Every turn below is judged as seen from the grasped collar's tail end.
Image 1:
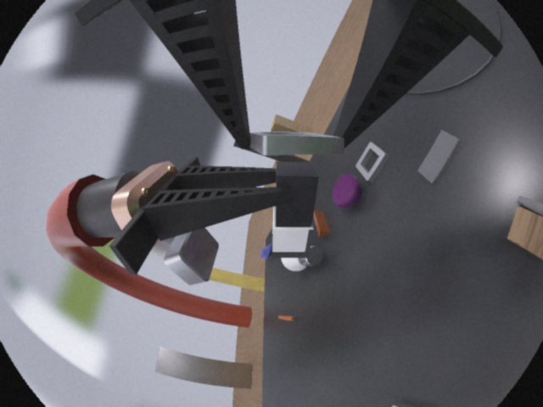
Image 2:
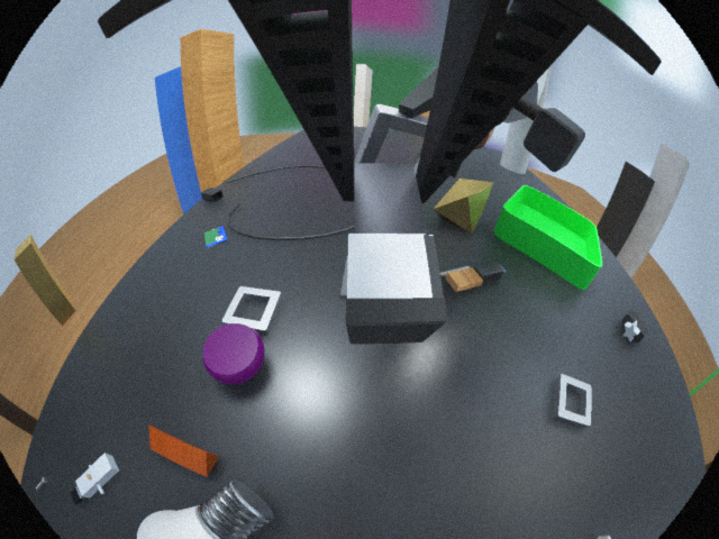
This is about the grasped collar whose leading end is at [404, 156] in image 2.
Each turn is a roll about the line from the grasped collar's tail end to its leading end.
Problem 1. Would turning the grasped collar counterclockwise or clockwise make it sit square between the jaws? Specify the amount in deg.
Clockwise, 17 degrees
